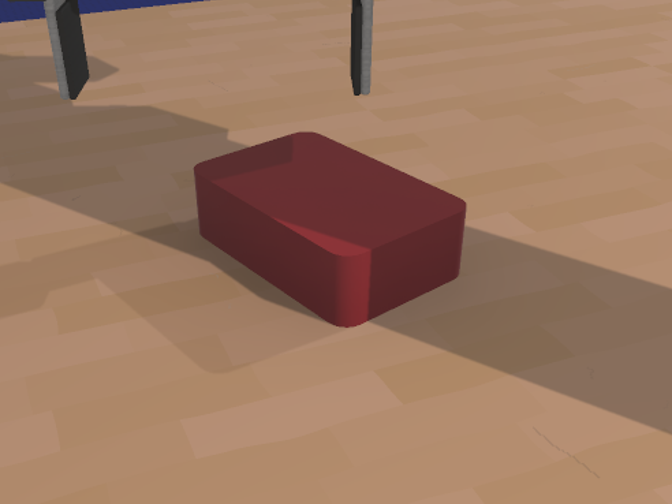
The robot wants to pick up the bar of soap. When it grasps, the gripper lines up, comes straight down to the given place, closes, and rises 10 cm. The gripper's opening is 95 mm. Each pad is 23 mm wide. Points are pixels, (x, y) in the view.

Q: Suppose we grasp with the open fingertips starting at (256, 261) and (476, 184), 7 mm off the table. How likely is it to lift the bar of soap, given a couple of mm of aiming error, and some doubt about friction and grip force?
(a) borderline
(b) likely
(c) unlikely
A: a
